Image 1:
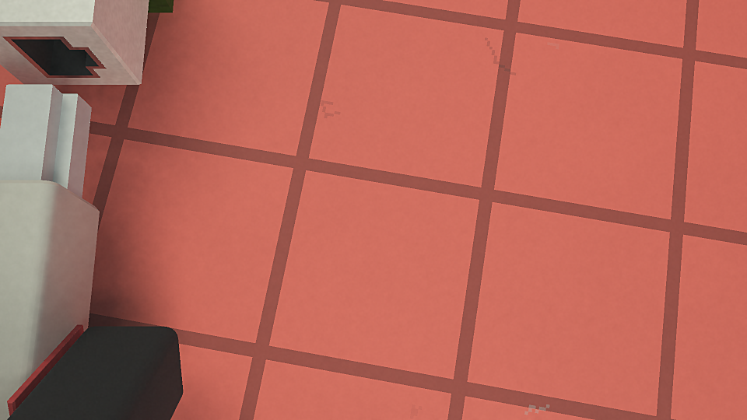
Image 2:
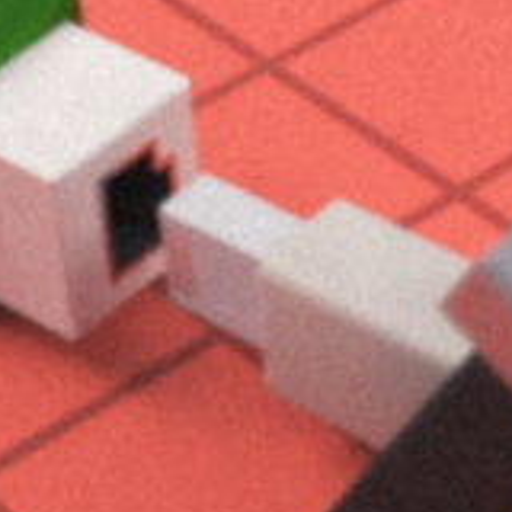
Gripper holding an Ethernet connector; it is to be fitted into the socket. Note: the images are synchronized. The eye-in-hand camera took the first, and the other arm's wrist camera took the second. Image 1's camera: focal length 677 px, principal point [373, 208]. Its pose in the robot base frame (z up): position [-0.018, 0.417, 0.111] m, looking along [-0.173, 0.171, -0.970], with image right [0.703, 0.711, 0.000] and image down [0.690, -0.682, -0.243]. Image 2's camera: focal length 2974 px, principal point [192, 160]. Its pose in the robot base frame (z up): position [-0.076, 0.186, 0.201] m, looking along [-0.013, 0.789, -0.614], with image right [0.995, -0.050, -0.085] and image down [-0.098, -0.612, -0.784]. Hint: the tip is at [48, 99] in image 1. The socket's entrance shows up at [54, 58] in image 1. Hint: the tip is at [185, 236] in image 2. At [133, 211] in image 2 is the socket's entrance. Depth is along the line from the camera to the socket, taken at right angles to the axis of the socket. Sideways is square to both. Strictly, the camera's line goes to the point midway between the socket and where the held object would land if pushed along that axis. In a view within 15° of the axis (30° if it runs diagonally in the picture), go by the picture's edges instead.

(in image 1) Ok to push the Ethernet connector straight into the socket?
Yes. It's lined up and straight, so slide it straight in.
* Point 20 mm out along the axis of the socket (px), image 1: [38, 183]
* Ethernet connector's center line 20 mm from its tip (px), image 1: [32, 229]
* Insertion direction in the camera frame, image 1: [0.00, -0.97, 0.24]
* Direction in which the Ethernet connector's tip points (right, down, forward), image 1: [0.00, -0.97, 0.24]
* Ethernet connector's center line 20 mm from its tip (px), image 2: [343, 315]
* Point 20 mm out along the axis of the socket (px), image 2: [286, 289]
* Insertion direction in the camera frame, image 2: [-0.74, -0.36, 0.56]
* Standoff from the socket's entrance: 7.0 mm
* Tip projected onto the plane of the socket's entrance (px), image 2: [133, 209]
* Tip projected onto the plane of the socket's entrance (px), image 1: [53, 57]
